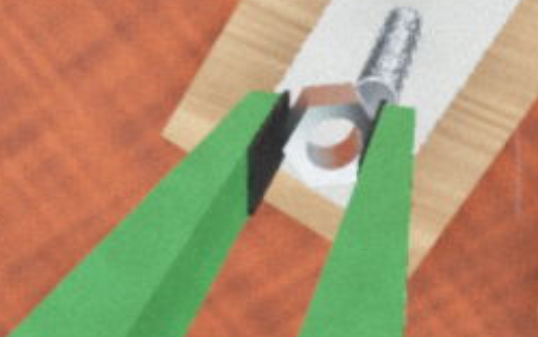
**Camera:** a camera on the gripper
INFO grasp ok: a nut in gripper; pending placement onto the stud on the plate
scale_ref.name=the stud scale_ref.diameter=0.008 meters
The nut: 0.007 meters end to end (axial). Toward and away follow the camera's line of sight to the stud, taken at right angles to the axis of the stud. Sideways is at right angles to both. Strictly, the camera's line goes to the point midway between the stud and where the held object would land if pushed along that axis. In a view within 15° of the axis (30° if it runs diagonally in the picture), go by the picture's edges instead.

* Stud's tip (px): [374, 100]
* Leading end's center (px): [327, 121]
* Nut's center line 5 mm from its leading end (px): [332, 138]
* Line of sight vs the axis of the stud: 30 deg
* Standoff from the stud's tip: 5.5 mm
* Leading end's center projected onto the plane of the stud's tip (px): [335, 104]
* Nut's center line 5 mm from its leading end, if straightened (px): [319, 138]
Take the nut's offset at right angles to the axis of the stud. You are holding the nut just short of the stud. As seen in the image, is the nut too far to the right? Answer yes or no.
No
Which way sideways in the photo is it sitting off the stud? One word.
left
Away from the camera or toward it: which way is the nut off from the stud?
away
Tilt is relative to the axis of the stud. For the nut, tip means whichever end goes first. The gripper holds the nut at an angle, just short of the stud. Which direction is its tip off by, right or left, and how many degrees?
Left, 20 degrees
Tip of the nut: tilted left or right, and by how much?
Left by 20°
